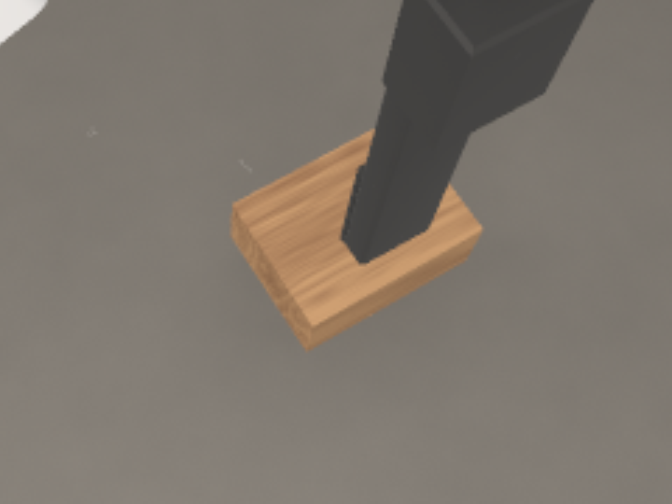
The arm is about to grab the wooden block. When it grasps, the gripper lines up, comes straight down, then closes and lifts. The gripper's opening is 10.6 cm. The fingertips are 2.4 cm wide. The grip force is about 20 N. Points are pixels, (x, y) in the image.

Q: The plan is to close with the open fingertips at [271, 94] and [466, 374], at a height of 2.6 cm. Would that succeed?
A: No.
